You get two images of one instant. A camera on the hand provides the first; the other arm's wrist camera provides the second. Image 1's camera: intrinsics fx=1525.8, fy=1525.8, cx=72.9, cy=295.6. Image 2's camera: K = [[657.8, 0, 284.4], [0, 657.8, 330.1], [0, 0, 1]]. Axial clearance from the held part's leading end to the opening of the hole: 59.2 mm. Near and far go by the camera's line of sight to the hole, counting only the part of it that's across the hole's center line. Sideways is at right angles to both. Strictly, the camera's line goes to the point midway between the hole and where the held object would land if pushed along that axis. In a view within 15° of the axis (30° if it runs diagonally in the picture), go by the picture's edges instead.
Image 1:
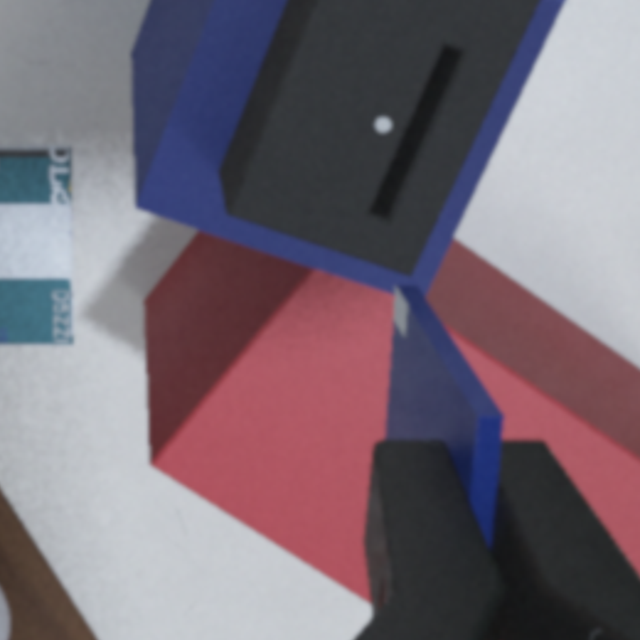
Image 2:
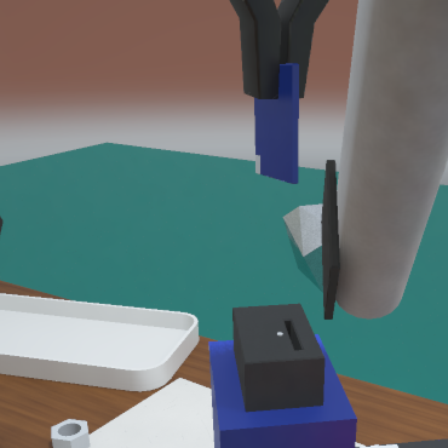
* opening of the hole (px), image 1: [415, 135]
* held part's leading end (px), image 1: [397, 399]
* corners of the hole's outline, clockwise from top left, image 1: [444, 45], [464, 52], [387, 220], [369, 214]
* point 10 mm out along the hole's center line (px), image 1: [429, 158]
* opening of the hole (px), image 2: [292, 333]
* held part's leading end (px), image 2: [276, 178]
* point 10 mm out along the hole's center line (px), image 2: [292, 308]
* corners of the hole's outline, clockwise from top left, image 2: [283, 319], [290, 319], [302, 349], [294, 349]
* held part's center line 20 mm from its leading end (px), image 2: [275, 108]
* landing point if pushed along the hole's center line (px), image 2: [276, 351]
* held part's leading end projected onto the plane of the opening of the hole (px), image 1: [324, 201]
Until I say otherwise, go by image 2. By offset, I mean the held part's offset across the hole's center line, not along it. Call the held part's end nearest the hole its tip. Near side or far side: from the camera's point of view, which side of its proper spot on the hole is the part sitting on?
Near side
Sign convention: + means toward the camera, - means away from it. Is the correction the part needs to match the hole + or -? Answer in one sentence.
The correction is -.
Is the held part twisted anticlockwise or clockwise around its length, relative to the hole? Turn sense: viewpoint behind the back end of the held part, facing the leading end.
anticlockwise
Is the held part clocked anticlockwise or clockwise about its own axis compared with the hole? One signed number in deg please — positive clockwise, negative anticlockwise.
-19
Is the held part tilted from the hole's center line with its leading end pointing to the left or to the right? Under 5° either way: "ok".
ok
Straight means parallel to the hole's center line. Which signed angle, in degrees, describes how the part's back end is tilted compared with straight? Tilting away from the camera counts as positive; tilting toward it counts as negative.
+4°
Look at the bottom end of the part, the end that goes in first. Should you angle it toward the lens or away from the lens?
away
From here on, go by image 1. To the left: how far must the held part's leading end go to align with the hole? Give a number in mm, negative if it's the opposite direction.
-14.6
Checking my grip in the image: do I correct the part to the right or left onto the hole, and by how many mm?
Right, 14.6 mm
